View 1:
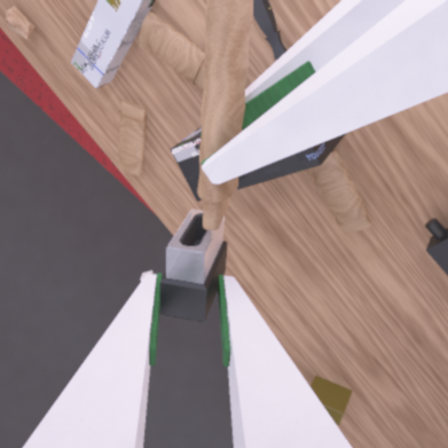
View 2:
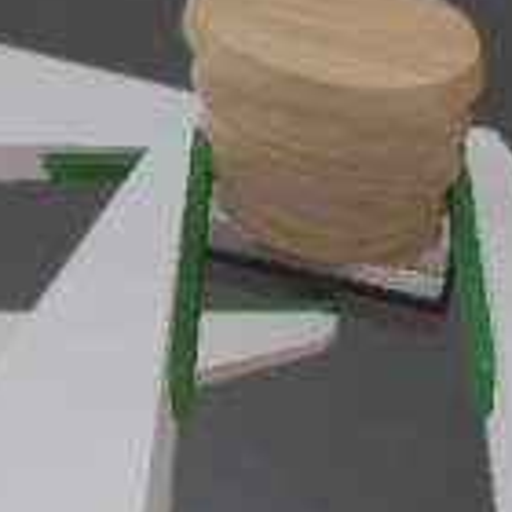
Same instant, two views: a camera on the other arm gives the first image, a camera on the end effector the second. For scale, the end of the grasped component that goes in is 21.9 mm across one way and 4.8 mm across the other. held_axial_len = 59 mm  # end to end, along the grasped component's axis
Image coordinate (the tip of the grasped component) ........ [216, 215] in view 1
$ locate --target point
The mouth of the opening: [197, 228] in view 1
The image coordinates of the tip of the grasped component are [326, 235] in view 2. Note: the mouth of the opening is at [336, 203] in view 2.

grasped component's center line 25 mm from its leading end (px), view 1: [221, 132]
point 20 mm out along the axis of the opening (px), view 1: [200, 166]
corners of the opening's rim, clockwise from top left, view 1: [197, 213], [213, 215], [197, 246], [179, 243]
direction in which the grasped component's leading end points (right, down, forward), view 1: [-0.05, 0.85, 0.52]
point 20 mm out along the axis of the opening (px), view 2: [339, 145]
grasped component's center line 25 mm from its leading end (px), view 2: [329, 163]
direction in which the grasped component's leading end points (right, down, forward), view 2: [-0.05, 0.34, 0.94]
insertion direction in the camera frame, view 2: [-0.05, 0.34, 0.94]
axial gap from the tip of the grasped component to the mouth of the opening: 5 mm
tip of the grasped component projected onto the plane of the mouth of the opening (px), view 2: [326, 248]
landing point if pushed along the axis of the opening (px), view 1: [215, 231]
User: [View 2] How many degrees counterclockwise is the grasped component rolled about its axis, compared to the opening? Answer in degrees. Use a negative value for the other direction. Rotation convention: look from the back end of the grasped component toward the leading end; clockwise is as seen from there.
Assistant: 1
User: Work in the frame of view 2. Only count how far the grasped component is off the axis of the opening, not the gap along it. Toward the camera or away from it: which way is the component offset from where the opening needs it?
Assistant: Toward
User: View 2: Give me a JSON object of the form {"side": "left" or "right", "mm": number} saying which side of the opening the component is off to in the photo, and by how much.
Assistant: {"side": "left", "mm": 1}
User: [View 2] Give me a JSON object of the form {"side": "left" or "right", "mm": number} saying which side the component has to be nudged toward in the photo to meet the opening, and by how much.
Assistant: {"side": "right", "mm": 1}
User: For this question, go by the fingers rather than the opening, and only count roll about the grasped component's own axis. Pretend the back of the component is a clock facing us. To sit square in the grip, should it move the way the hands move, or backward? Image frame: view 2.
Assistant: It should move backward, 13°.
